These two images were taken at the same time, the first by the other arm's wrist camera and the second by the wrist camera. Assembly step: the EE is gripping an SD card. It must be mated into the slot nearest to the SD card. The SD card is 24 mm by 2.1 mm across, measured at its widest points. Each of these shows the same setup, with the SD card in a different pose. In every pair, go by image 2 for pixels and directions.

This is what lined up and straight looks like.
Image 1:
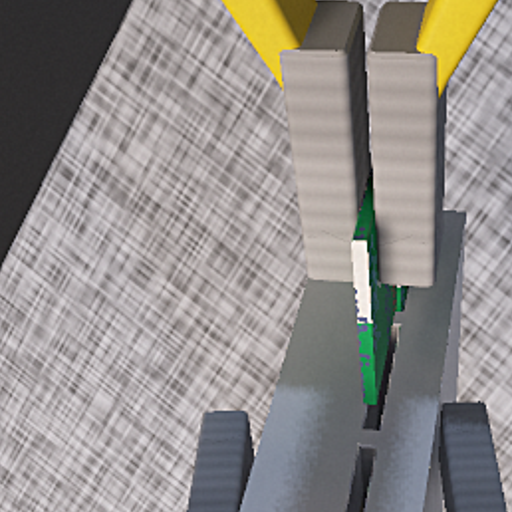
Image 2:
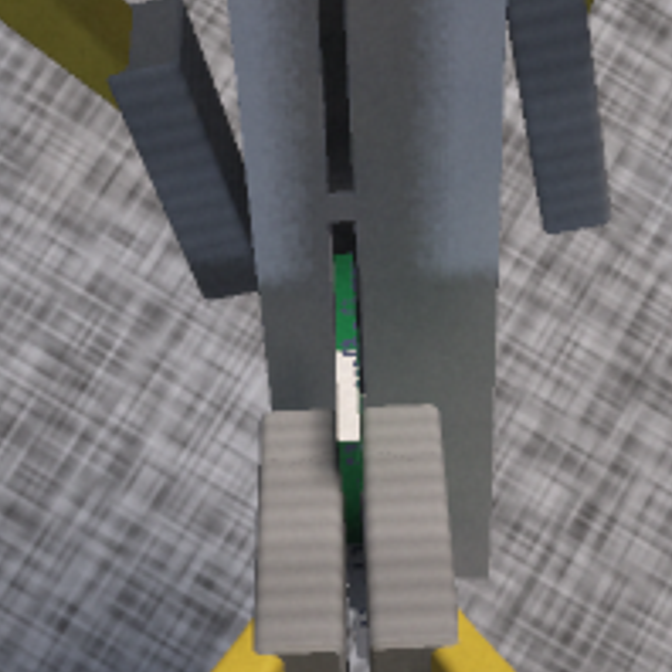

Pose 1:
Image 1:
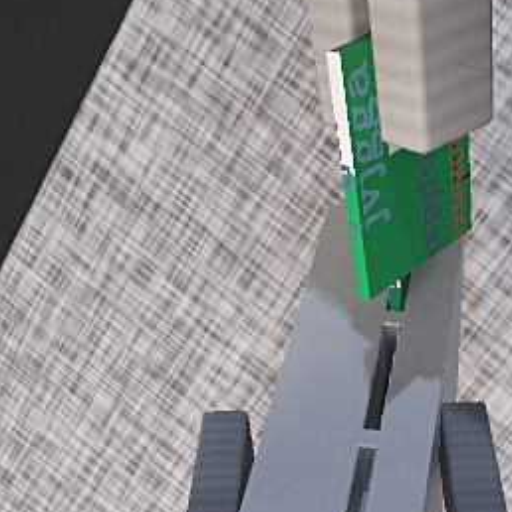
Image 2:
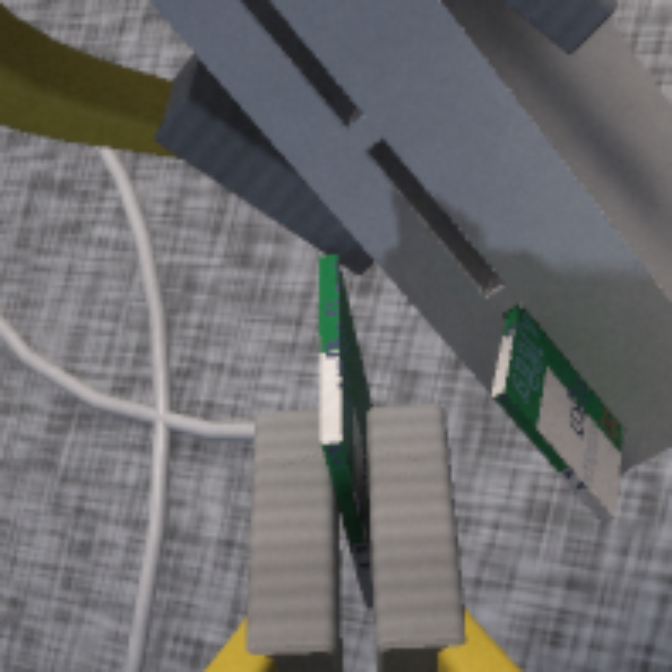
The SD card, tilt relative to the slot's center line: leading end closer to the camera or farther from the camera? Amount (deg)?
2° closer
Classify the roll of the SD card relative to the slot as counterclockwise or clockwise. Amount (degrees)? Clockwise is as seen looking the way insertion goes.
31° clockwise
